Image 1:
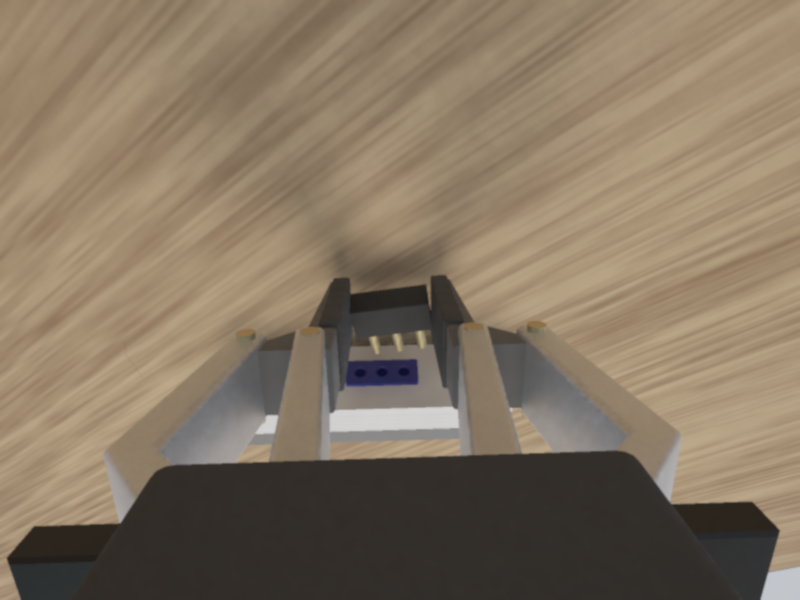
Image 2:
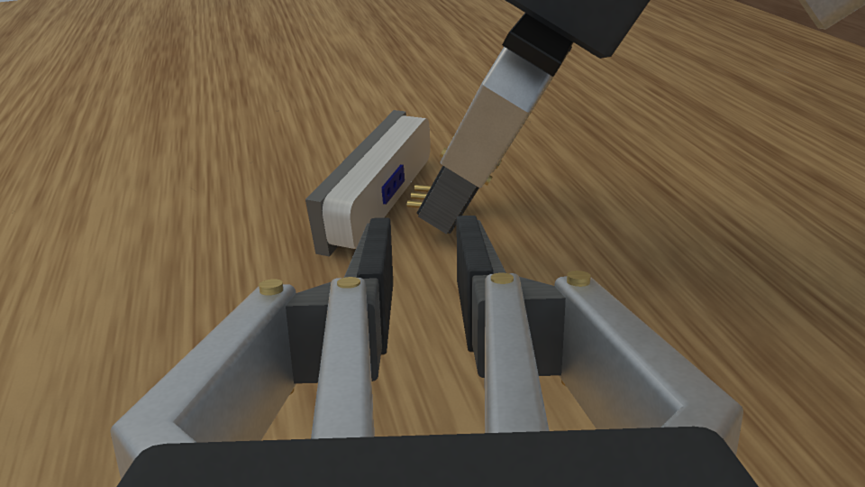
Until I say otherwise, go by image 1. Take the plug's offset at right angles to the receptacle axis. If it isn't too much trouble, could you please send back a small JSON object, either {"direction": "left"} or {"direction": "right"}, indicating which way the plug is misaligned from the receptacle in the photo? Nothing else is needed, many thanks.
{"direction": "right"}
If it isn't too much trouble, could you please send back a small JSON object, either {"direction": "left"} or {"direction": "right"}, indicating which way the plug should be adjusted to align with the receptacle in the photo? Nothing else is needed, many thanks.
{"direction": "left"}
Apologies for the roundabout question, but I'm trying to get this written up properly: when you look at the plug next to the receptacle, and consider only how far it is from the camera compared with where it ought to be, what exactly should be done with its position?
Move it closer to the camera
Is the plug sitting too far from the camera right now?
Yes
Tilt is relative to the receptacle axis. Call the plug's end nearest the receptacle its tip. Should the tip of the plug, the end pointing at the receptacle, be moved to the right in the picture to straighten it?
No
